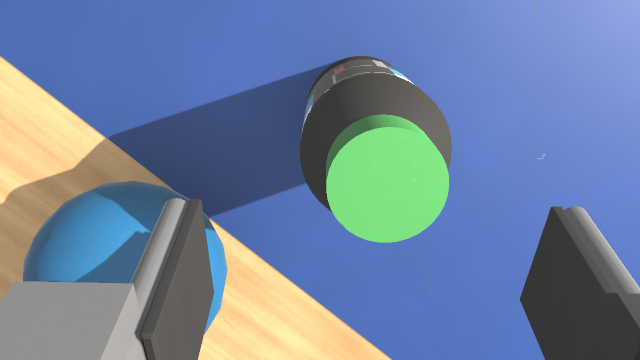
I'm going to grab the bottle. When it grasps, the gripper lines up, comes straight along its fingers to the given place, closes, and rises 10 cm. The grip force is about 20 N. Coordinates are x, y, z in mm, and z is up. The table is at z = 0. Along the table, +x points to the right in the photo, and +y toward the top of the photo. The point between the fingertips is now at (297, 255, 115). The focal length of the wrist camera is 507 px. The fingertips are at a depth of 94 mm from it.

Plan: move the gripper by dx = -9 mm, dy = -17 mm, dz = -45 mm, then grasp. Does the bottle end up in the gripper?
No.

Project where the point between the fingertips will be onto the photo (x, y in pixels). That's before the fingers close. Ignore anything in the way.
(323, 232)

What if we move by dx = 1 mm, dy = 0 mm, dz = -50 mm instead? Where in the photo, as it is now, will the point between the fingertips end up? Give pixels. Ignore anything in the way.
(357, 169)

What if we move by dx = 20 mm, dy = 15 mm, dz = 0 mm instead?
(485, 172)

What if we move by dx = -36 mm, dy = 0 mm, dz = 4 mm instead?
(172, 261)

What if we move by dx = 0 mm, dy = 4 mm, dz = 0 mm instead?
(371, 233)

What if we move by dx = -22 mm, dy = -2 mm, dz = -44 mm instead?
(275, 181)
